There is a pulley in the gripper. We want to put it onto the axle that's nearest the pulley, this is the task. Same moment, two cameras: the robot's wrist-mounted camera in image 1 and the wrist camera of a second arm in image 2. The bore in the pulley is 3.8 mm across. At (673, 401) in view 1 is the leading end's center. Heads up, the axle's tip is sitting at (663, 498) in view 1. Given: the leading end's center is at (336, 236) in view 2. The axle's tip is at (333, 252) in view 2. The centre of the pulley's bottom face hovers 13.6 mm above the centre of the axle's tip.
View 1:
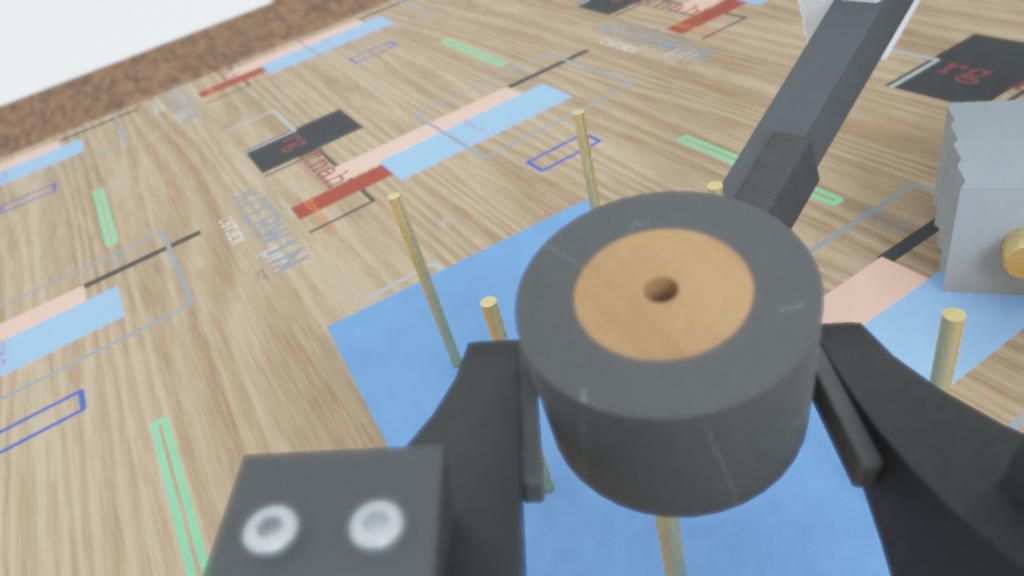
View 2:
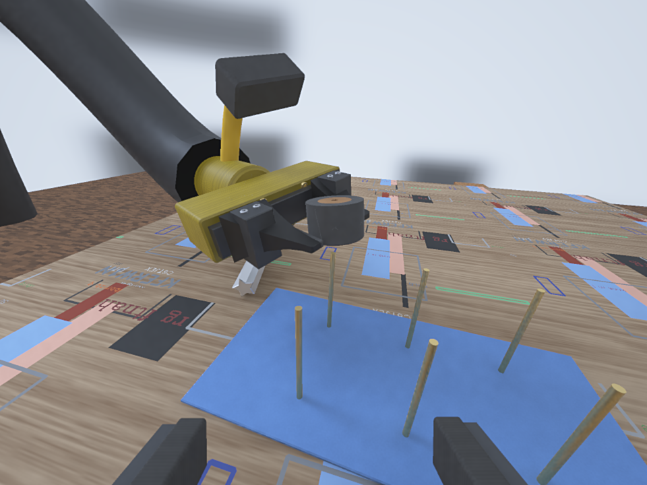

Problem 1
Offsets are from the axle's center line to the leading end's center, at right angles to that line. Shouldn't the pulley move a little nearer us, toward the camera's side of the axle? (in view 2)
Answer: No

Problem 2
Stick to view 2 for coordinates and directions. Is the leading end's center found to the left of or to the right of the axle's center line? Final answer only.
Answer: Right

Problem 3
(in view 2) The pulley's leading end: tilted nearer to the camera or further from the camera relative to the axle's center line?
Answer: Nearer

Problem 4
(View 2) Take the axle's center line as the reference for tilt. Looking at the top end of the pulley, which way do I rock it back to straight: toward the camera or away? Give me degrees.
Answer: Toward the camera, 6°
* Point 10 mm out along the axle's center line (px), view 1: (656, 451)
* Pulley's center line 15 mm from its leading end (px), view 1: (665, 327)
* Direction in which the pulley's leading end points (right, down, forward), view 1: [0.22, 0.67, 0.71]
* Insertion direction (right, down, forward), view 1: [0.22, 0.77, 0.60]
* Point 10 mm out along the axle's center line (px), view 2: (334, 238)
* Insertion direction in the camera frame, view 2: [-0.03, 0.90, 0.43]
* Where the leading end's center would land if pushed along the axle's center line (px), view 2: (335, 257)
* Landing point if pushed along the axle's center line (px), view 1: (681, 466)
